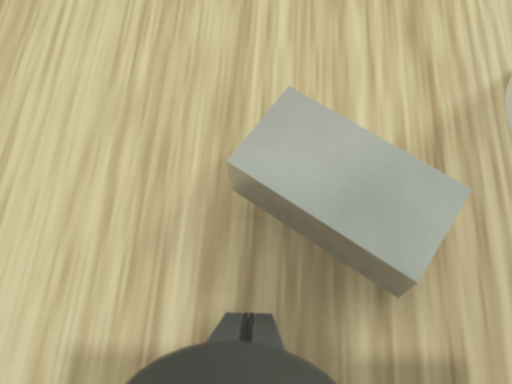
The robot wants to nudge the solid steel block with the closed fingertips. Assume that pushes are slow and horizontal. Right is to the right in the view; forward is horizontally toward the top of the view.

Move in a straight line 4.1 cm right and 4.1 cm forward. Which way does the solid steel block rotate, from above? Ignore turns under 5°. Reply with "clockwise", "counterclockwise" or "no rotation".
counterclockwise
